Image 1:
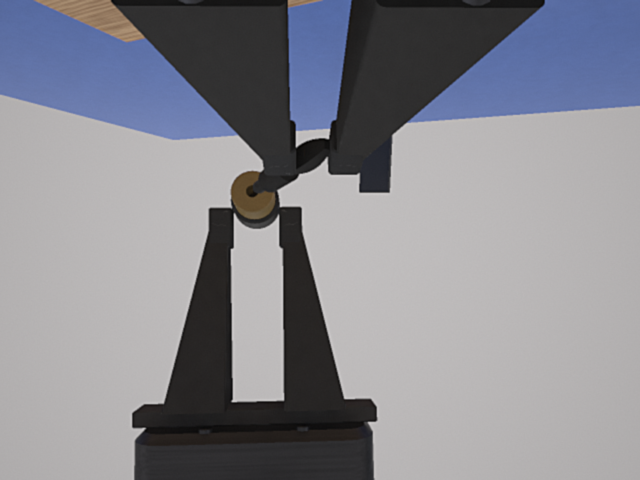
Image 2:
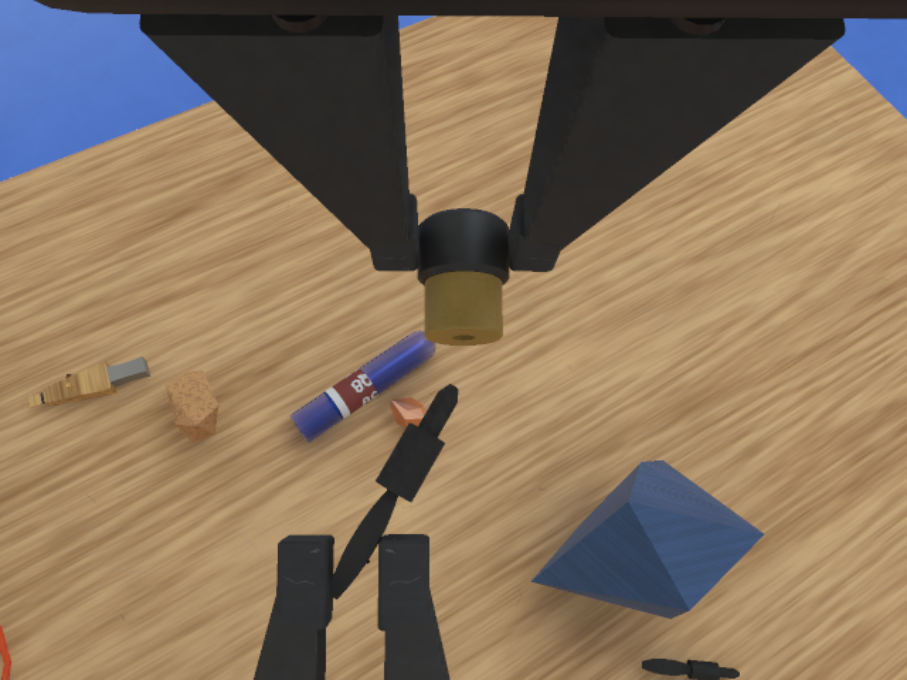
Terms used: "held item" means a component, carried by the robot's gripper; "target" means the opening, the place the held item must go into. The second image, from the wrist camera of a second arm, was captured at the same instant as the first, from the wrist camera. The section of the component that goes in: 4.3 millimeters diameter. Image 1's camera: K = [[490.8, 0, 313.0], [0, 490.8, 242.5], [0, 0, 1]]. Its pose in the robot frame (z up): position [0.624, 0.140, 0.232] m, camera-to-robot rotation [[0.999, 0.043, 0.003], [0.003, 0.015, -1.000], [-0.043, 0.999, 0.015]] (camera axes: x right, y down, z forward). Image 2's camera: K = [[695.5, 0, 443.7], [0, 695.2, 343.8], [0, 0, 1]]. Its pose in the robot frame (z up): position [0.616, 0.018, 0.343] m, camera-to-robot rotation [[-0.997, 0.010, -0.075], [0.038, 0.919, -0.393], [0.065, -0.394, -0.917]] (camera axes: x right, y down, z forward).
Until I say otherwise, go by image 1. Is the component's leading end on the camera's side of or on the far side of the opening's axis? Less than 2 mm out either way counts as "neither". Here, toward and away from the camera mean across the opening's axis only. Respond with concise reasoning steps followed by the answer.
Image 1: tip at [255, 189], opening at [252, 191]
Image 2: tip at [454, 386], opening at [463, 337]
Let g be the gap along the axis, d the offset away from image 1's camera, and s the offset to the right in image 1
s ≈ 1.3 mm
In image 1 it looks 0.3 mm out along the axis: 0.28 g + 0.96 d - 0.01 s = 0.3
In image 2 it looks 9.4 mm out along the axis: 0.97 g + 0.22 d + 0.06 s = 9.4
Solving: g = 10.2 mm, d = -2.7 mm
Answer: camera's side
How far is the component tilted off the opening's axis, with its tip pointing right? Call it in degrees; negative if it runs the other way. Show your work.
Tip at [255, 189]
30 mm back along its center line: [300, 161]
If it were straight, that would be at [247, 159]
The difference has a component of 51.4 px right
At about 3.53 px/mm, that's 51.4 / 3.53 = 14.6 mm
Its tail end leans asin(14.6 / 30) = 29° that way, so its tip points left
Answer: -29
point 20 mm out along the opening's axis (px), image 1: [246, 174]
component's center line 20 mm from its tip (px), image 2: [401, 478]
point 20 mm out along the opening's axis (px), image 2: [464, 438]
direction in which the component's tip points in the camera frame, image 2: [0.50, -0.85, 0.17]
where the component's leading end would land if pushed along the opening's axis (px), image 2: [453, 335]
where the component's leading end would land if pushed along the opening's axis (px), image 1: [257, 197]
